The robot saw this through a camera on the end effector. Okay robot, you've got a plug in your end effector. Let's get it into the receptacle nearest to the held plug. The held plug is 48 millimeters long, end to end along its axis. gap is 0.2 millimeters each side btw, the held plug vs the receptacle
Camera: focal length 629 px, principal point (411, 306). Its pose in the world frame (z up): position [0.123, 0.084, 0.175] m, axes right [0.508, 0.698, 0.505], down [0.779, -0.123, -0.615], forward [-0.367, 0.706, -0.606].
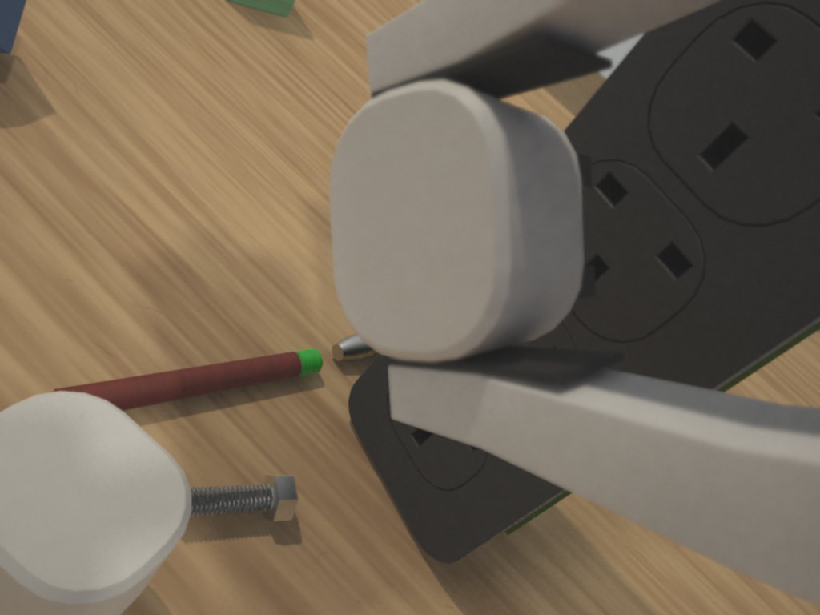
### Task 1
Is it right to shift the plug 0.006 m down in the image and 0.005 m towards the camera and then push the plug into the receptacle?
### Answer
No. Tilt the plug's tail end 3° down in the image and 6° away from the camera, pivoting on its tip. Twist it 39° counterclockwise, as seen from its tail end. Then make that move, and guide it straight in.
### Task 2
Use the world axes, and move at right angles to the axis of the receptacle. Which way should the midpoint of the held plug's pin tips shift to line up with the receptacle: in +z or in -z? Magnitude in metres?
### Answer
0.000 m
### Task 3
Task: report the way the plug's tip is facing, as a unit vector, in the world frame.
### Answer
[-0.03, 0.99, -0.12]
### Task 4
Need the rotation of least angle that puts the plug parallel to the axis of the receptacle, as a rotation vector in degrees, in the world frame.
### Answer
[7, 0, -2]
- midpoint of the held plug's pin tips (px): (542, 231)
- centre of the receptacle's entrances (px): (611, 252)
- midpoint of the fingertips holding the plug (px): (417, 230)
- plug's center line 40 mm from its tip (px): (432, 226)
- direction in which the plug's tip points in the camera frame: [0.62, -0.07, 0.78]
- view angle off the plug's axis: 27°
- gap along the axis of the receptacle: 0.021 m
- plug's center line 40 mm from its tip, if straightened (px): (413, 240)
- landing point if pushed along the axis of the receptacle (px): (591, 228)
